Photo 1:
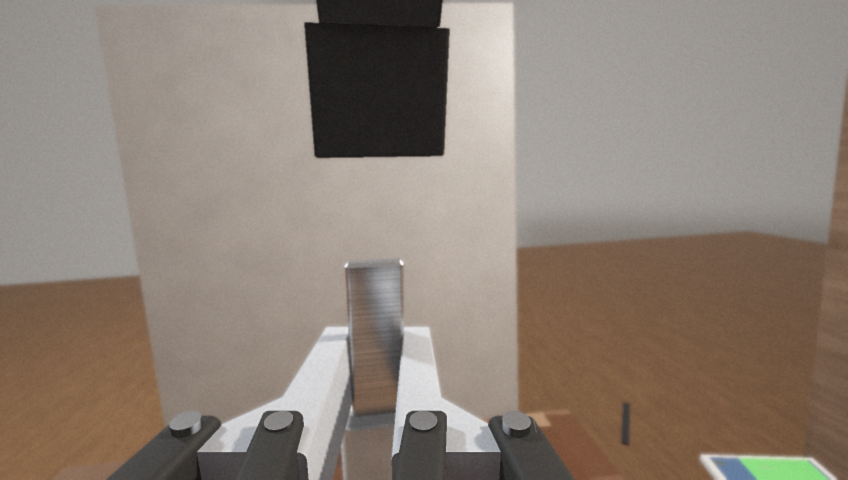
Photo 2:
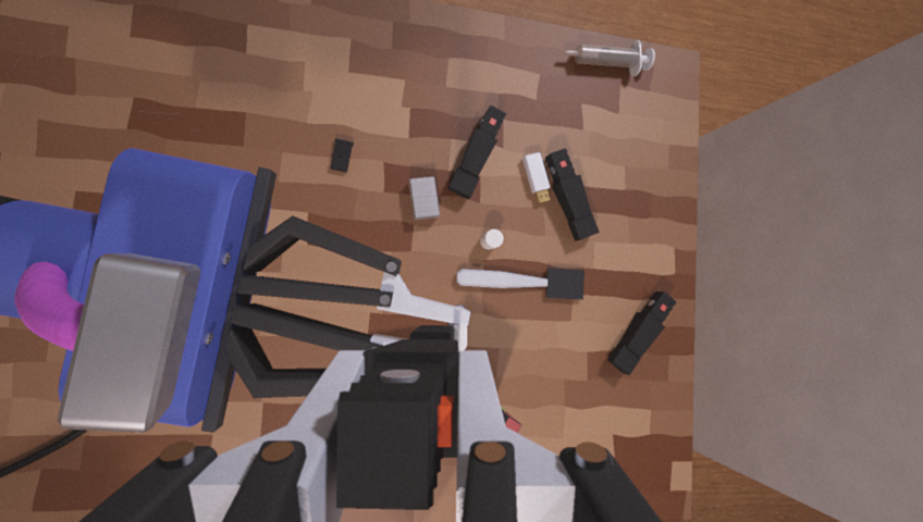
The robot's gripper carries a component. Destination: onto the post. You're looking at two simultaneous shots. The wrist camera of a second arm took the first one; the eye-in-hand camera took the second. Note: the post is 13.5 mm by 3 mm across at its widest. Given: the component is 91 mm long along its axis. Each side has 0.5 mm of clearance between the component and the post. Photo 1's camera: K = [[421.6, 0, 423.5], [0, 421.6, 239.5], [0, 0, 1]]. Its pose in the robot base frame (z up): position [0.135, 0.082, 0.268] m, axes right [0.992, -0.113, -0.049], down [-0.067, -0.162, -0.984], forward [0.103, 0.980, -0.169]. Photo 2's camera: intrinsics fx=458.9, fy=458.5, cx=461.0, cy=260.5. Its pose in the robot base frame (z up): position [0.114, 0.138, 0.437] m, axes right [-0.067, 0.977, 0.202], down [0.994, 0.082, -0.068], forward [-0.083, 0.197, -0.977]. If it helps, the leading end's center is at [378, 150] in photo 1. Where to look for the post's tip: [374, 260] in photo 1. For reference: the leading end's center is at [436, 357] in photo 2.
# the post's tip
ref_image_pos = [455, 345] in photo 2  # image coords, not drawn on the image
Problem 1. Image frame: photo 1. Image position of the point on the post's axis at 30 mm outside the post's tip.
[370, 124]
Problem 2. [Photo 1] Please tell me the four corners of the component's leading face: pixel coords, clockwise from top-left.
[317, 144], [431, 143], [445, 156], [314, 158]
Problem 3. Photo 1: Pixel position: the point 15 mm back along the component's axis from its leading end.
[377, 65]
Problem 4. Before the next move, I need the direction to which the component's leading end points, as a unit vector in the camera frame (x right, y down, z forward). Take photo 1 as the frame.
[-0.03, 0.92, 0.39]
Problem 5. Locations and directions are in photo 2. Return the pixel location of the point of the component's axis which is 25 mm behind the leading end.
[428, 371]
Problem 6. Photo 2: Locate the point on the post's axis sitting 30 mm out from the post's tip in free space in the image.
[454, 357]
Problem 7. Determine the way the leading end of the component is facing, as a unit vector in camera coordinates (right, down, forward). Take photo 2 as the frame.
[0.04, 0.04, 1.00]
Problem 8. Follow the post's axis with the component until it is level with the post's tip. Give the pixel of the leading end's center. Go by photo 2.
[440, 347]
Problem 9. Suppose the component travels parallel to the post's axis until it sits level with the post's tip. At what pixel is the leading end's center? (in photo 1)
[380, 272]
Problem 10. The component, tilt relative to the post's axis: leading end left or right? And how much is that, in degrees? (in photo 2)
2 degrees right
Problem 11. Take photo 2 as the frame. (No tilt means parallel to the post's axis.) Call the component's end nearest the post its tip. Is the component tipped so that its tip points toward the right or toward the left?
Its tip points toward the right.
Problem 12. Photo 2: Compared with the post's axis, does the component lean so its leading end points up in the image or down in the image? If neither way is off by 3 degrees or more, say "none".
none
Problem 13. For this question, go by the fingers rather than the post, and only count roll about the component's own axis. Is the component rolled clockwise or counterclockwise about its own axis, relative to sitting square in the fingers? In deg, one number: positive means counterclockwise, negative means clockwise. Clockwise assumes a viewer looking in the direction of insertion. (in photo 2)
0
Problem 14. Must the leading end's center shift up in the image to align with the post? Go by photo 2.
yes
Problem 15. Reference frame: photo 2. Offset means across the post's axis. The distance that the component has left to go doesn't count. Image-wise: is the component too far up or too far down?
Too far down
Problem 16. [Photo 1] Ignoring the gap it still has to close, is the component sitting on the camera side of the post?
Yes
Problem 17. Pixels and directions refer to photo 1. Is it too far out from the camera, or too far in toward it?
Too far in toward the camera, 6.4 mm.
